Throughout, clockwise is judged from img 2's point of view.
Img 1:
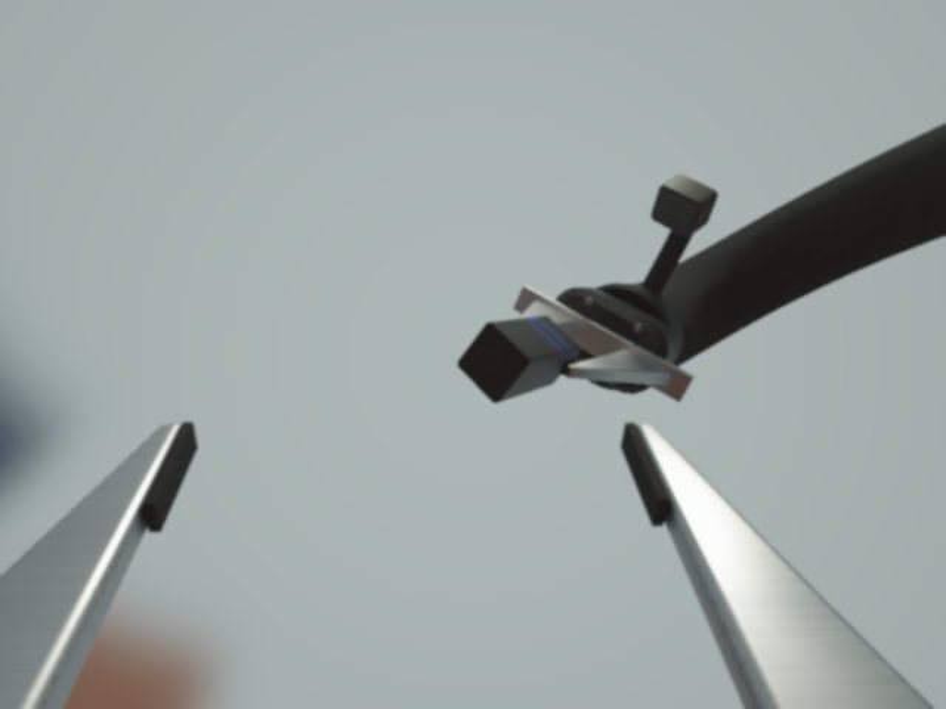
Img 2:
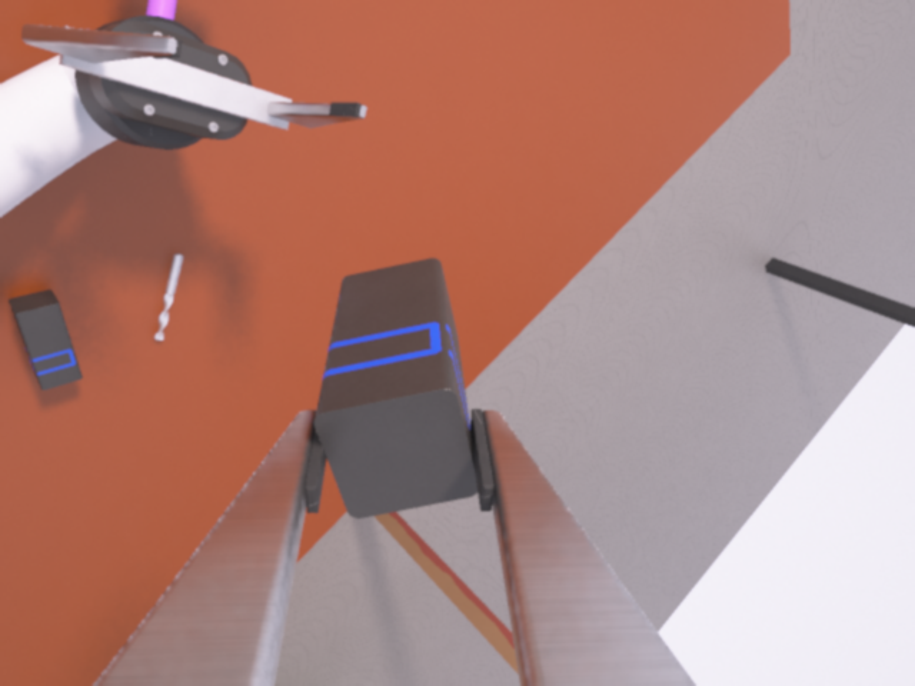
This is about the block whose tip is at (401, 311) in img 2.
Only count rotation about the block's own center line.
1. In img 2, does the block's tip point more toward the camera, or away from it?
Away

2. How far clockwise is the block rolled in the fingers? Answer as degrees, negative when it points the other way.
-14
